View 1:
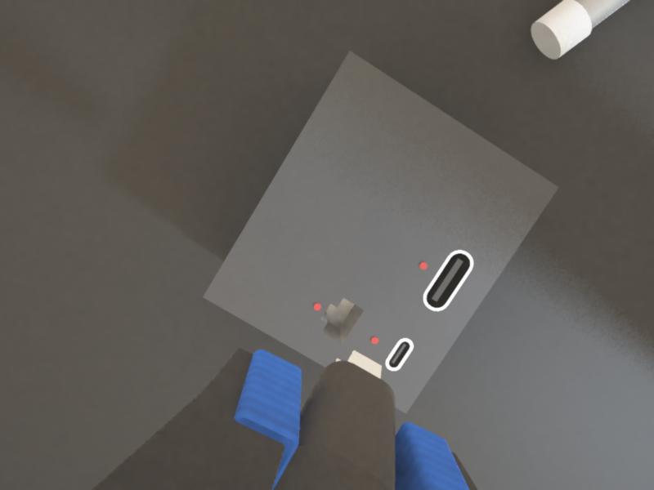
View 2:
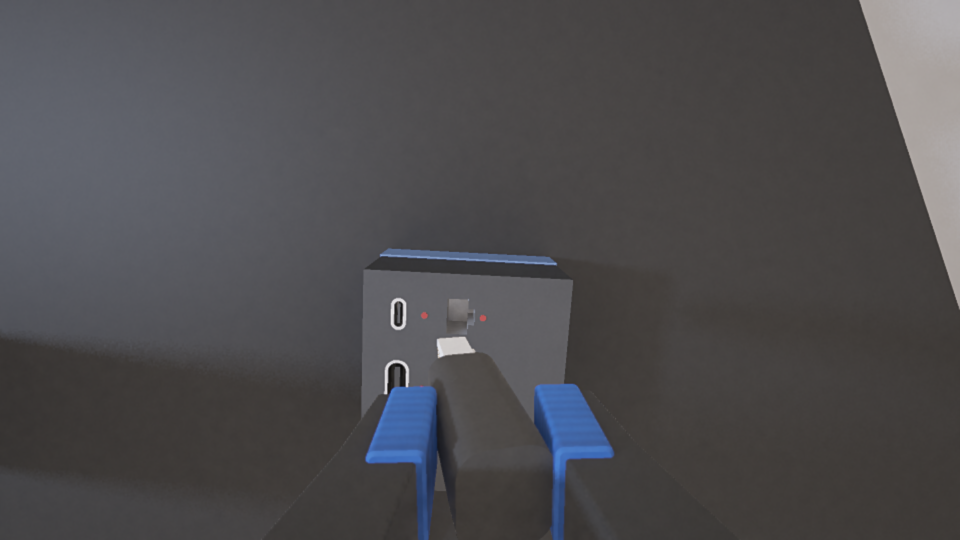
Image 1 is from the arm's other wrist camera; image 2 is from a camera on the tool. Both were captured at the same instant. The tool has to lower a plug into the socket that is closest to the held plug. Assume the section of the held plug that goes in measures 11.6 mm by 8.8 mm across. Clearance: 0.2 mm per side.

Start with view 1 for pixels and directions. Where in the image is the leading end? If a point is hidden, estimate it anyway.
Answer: [354, 381]
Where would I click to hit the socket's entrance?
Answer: [342, 321]
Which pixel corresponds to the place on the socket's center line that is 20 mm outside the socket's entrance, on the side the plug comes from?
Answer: [347, 345]
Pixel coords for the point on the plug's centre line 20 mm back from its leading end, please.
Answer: [345, 417]
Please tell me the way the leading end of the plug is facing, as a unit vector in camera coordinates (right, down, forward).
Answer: [0.13, -0.06, 0.99]
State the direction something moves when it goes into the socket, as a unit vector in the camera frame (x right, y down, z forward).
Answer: [-0.03, -0.16, 0.99]
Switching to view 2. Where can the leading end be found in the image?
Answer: [451, 360]
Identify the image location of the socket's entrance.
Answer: [457, 316]
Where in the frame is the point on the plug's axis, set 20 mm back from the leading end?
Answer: [466, 398]
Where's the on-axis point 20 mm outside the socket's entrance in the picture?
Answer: [455, 336]
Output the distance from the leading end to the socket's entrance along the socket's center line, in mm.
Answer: 39.3
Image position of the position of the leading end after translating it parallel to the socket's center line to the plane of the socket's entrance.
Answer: [455, 315]
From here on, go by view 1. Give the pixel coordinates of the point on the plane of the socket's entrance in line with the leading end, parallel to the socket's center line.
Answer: [343, 323]
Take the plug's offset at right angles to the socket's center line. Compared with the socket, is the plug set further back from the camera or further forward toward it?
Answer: Further back
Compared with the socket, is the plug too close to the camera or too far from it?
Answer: Too far
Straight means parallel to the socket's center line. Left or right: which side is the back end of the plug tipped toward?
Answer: Left
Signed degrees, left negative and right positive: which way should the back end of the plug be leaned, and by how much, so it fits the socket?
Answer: +8°
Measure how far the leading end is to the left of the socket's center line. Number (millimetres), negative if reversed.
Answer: 0.0
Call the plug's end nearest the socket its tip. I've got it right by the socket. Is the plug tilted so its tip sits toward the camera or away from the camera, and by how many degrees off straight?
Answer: Tip away from the camera, 7°
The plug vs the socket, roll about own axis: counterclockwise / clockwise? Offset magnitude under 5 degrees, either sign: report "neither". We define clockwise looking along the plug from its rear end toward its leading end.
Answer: neither
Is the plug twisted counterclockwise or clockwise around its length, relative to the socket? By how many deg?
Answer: 3 degrees counterclockwise
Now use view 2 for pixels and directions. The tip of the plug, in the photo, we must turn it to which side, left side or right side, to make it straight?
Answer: right
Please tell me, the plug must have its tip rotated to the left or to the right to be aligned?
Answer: To the right.
